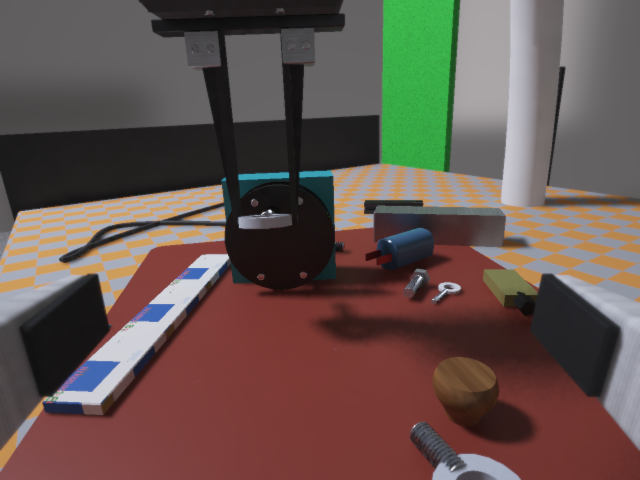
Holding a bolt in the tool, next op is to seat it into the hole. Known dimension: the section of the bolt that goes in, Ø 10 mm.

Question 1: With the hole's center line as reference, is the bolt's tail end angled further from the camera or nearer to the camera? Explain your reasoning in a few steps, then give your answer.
Tip at (269, 217)
30 mm back along its center line: (265, 220)
If it were straight, that would be at (265, 230)
The difference has a component of 8.7 px nearer to the camera
At about 1.58 px/mm, that's 8.7 / 1.58 = 5.5 mm
Its tail end leans asin(5.5 / 30) = 11° that way, so its tip points further from the camera
Answer: nearer
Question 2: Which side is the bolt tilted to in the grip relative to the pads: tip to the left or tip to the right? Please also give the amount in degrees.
left, 1 degree
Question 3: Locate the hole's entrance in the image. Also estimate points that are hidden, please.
(273, 215)
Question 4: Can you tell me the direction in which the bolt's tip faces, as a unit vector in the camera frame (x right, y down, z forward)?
[-0.05, -0.13, 0.99]
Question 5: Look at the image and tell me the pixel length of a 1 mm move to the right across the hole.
1.4
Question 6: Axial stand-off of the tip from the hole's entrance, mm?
Can't tell exactly from this far: about 6 to 35 mm. A closer look would help.
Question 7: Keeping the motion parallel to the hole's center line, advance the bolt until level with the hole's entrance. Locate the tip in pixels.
(270, 213)
